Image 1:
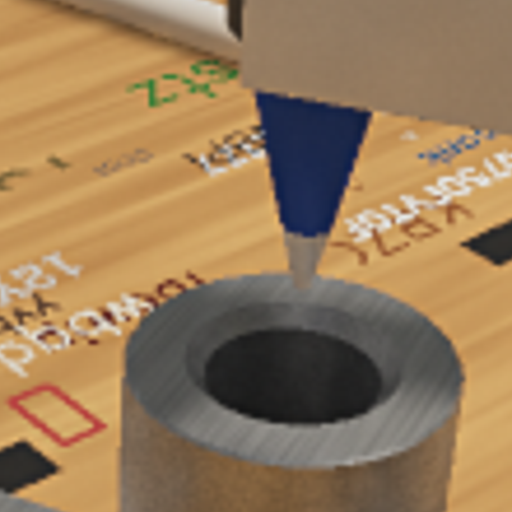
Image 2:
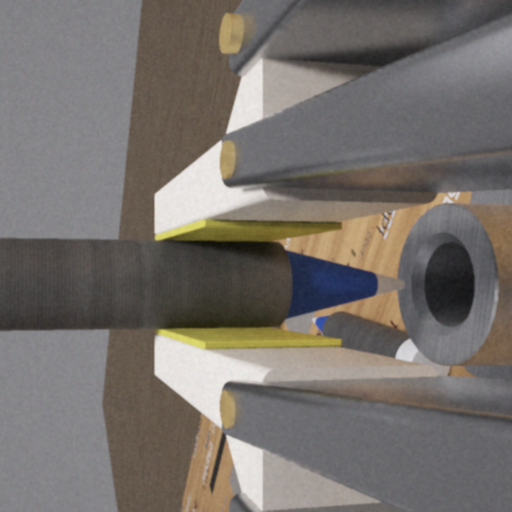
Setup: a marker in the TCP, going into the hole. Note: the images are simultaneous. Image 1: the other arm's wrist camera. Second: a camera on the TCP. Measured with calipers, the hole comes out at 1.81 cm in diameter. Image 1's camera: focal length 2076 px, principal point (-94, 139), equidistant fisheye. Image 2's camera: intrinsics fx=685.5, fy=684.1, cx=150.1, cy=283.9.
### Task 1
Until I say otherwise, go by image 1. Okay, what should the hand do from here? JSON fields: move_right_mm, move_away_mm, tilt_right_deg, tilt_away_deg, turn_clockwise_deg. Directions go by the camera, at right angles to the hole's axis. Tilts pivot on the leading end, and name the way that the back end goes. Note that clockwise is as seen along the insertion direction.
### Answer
{"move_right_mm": -0.1, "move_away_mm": 0.0, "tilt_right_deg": 0, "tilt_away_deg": 0, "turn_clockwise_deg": 0}
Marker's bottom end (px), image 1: (301, 285)
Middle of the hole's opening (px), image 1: (294, 361)
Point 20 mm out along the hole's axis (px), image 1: (307, 186)
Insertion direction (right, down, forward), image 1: [0.03, 0.88, 0.47]
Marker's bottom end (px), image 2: (402, 284)
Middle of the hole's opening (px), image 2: (440, 284)
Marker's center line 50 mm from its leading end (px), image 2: (169, 284)
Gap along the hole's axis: 9 mm
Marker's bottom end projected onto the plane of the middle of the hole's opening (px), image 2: (441, 284)
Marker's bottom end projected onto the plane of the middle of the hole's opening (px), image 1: (295, 361)
